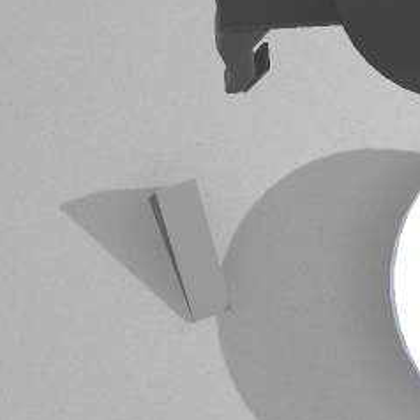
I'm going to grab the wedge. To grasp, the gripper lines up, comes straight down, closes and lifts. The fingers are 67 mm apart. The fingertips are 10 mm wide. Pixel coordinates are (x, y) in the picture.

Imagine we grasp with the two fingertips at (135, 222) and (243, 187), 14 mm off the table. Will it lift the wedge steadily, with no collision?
Yes
